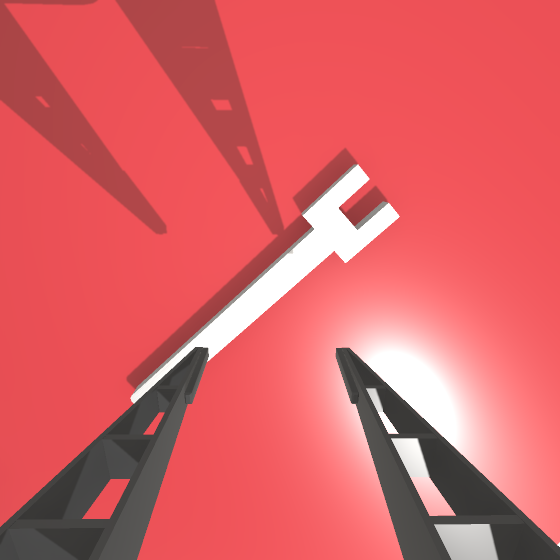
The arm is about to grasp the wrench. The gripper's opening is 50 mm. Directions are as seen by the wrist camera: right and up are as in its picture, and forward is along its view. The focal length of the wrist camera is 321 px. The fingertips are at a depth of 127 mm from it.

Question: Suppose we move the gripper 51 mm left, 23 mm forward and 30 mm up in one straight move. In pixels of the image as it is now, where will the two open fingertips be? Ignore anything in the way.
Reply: (110, 276) and (218, 277)

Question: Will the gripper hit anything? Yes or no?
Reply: No

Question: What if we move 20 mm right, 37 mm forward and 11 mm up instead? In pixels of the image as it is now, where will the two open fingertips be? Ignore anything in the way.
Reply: (264, 314) and (362, 315)

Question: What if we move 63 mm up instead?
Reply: (208, 192) and (335, 193)
